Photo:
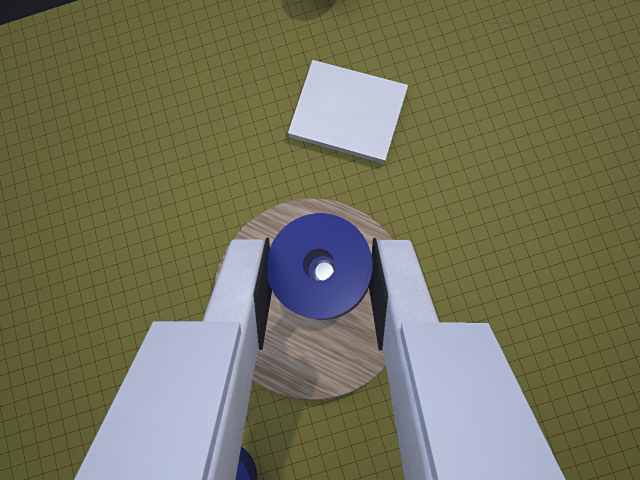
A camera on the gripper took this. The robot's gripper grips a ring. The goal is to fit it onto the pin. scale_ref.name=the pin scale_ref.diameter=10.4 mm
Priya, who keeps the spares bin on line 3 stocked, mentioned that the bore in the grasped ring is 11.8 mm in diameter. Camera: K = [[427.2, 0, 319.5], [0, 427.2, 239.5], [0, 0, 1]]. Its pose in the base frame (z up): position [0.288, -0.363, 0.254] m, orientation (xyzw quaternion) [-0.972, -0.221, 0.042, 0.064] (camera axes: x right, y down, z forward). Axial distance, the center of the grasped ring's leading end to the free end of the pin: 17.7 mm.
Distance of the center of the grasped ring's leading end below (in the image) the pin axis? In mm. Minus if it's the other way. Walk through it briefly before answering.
Lower end at (323, 270), pin at (324, 271)
Gap along the axis ≈ 17.7 mm
Pushed straight on, it lands at (324, 273)
Its miss has a component of 2.1 px toward the bottom of the picture
Scale that way ≈ 2.26 px/mm
Offset = 2.1 / 2.26 = 0.9 mm
=> 0.9
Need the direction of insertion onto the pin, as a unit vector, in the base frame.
[0.00, 0.00, -1.00]
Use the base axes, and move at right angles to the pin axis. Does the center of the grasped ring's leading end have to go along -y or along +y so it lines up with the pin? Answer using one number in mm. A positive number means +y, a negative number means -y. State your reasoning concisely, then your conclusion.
Move right ≈ -0.3 mm, along [0.90, 0.44, 0.00]
Move toward the bottom of the picture ≈ -0.9 mm, along [0.44, -0.90, 0.00]
y: -0.3 × 0.44 + -0.9 × -0.9 = 0.7 mm
=> 0.7
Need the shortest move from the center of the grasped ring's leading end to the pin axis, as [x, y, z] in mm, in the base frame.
[-0.7, 0.7, 0.0]
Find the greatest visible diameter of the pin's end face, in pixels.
18 px
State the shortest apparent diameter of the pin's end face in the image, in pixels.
18 px
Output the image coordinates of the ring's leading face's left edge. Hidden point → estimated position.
(275, 271)
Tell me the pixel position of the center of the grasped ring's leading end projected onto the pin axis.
(322, 268)
